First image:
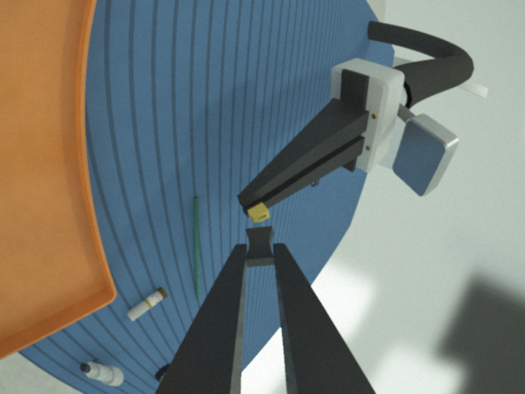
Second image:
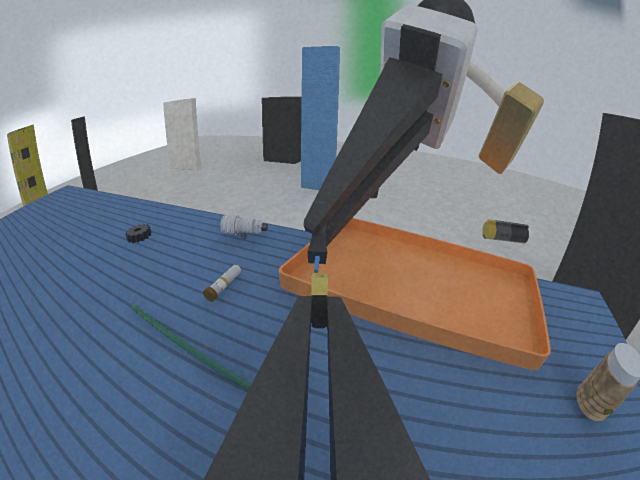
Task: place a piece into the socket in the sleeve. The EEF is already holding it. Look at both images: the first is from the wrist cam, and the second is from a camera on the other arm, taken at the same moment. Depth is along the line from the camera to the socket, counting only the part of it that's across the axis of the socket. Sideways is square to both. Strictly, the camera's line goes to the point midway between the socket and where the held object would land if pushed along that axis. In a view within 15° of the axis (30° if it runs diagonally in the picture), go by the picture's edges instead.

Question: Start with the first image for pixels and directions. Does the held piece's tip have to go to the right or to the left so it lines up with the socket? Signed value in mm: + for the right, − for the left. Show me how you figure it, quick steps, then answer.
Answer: Tip at [259, 222], socket at [261, 217]
Gap along the axis ≈ 1.4 mm
Pushed straight in, it lands at [258, 221]
Its miss has a component of 4.9 px to the left
Scale that way ≈ 1.64 px/mm
Offset = 4.9 / 1.64 = 3.0 mm
Answer: 3.0
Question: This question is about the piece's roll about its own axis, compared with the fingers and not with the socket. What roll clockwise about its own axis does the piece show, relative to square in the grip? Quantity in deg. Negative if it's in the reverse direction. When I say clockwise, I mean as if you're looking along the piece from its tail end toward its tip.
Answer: -9
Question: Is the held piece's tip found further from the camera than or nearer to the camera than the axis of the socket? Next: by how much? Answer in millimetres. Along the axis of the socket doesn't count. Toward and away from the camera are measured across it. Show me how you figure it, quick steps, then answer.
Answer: The first image: tip at [259, 222], socket at [261, 217]
The second image: tip at [316, 271], socket at [319, 275]
Let g be the gap along the axis, d the offset away from the first image's camera, and s the offset to the right in the first image
s ≈ -3.0 mm
In the first image it looks 1.6 mm out along the axis: 0.83 g + 0.55 d + 0.01 s = 1.6
In the second image it looks -1.6 mm across the axis (right is positive): -0.97 d + 0.24 s = -1.6
Solving: g = 1.4 mm, d = 0.9 mm
Answer: further, 0.9 mm
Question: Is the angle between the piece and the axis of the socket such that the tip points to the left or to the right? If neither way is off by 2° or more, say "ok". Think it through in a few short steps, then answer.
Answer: Tip at [259, 222]
20 mm back along its center line: [260, 251]
If it were straight, that would be at [277, 246]
The difference has a component of 16.4 px to the left
At about 1.79 px/mm, that's 16.4 / 1.79 = 9.2 mm
Its tail end leans asin(9.2 / 20) = 27° that way, so its tip points to the right
Answer: right
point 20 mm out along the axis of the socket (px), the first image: [280, 241]
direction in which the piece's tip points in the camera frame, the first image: [-0.02, -0.72, 0.69]
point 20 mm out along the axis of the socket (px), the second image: [320, 230]
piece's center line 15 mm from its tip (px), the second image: [318, 241]
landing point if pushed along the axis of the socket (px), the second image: [316, 274]
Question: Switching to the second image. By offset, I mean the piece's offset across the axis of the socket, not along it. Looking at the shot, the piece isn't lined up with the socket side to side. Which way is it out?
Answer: Left
